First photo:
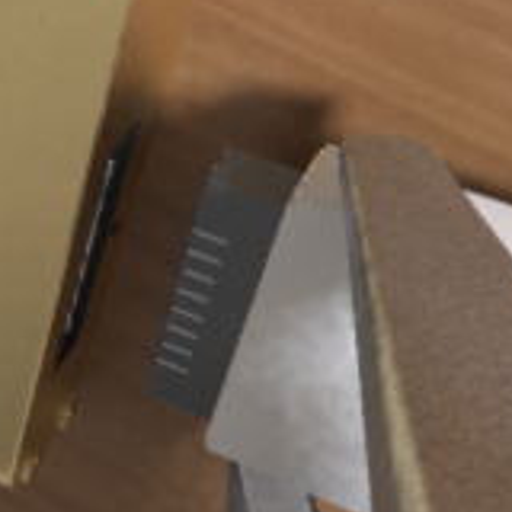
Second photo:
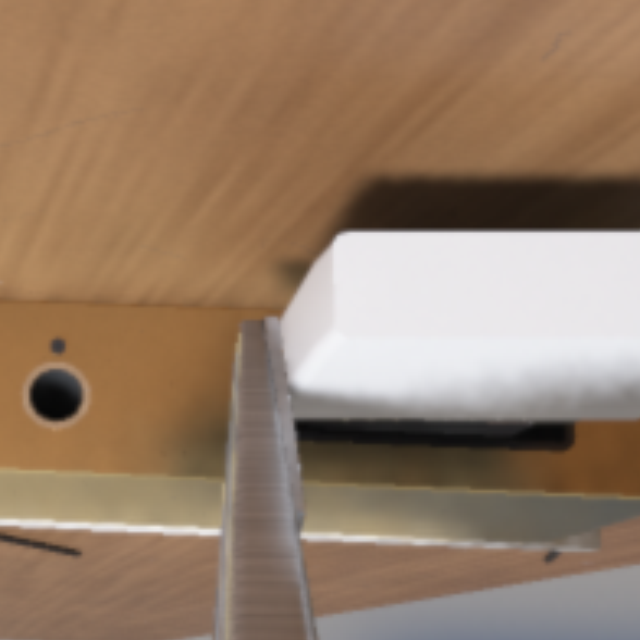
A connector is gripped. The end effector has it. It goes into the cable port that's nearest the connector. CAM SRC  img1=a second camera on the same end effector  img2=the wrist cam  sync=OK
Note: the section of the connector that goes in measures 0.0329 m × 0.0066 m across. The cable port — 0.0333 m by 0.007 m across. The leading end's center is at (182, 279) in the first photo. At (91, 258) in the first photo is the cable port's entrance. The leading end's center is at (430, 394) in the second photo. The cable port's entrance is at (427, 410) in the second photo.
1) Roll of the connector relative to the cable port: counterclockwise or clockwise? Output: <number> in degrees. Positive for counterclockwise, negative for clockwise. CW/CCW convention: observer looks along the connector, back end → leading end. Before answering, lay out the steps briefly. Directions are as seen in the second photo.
Across its leading end, its midline runs from (429, 366) to (431, 421)
Matched to the cable port, that would run from (430, 366) to (430, 421)
So it's rolled about 2° counterclockwise
So: 2
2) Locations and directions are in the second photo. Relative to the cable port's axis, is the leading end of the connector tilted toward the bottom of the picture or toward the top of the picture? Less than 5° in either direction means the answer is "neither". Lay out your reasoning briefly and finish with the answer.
Leading end at (430, 394)
30 mm back along its center line: (518, 321)
If it were straight, that would be at (530, 321)
The difference has a component of 1.2 px toward the top of the picture
At about 10.3 px/mm, that's 1.2 / 10.3 = 0.1 mm
Its back end leans asin(0.1 / 30) = 0° that way
So: neither
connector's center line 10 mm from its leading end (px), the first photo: (270, 313)
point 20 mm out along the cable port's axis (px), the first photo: (256, 329)
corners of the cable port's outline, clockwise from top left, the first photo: (136, 125), (76, 340), (52, 373), (110, 159)
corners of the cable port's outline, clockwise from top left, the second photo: (291, 377), (565, 388), (566, 443), (290, 432)
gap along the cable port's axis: 10.7 mm
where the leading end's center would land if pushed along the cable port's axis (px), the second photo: (403, 413)
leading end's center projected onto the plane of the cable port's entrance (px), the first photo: (95, 241)
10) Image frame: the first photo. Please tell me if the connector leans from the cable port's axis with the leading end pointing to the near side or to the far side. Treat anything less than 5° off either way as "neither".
neither
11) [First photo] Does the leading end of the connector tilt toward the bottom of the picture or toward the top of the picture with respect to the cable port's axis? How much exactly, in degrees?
2° down
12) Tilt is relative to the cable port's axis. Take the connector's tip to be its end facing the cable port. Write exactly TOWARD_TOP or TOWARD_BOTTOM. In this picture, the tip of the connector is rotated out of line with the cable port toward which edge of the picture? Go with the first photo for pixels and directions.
TOWARD_BOTTOM
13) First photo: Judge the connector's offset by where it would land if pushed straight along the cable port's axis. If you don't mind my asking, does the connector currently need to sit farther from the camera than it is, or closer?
farther
